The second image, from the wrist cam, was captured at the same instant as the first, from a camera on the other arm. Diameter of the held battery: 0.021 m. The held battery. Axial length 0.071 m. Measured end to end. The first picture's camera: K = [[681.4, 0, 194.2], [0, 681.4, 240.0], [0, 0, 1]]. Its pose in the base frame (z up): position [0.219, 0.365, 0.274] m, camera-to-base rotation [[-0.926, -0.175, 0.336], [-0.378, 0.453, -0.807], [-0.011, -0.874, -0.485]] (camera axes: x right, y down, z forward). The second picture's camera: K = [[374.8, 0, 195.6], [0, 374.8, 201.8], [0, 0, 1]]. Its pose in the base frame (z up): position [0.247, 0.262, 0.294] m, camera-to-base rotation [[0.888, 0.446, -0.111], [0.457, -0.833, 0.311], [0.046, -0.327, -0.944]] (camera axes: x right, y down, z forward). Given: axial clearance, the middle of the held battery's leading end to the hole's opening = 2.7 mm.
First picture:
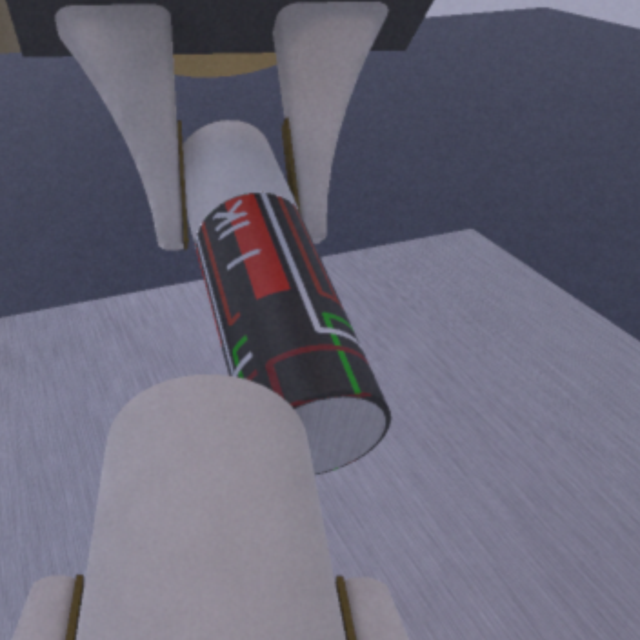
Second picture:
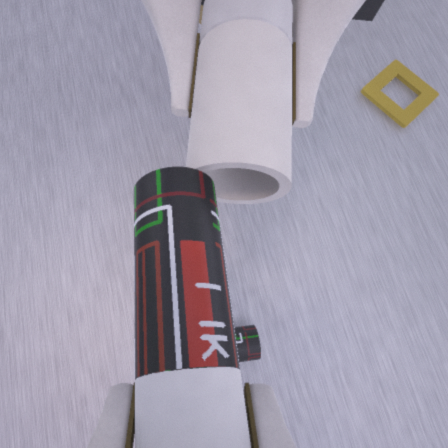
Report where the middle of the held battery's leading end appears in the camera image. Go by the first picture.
[321, 438]
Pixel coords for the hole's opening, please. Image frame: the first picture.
[207, 452]
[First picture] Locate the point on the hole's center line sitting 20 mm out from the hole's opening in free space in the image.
[205, 359]
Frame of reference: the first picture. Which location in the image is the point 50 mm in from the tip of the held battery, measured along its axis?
[243, 218]
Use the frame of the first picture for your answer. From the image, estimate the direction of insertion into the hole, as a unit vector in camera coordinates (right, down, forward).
[0.00, 0.49, -0.87]
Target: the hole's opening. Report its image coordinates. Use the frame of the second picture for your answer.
[236, 185]
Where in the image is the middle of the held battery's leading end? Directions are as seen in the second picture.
[174, 189]
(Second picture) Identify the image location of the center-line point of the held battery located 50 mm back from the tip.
[190, 407]
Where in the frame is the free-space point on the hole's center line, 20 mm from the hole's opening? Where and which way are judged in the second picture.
[232, 261]
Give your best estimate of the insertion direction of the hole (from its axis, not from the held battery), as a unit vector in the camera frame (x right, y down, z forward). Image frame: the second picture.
[0.09, -0.94, 0.34]
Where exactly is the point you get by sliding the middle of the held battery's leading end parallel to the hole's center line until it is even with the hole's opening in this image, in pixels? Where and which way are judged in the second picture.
[175, 180]
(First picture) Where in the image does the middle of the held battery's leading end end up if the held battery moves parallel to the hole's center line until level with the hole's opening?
[324, 453]
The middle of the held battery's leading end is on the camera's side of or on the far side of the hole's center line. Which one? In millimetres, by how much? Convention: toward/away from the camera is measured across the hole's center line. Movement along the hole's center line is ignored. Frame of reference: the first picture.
Far side, 2 mm
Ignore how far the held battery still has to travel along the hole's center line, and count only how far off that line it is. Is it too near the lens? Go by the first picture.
No
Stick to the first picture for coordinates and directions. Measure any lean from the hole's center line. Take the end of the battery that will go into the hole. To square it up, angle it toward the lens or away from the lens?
Toward the lens
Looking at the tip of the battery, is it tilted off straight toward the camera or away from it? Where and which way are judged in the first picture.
Away
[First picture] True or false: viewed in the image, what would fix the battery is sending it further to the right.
False
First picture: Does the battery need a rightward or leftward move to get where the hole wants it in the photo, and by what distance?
Leftward, 16 mm
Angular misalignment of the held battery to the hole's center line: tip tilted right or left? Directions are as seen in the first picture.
Right
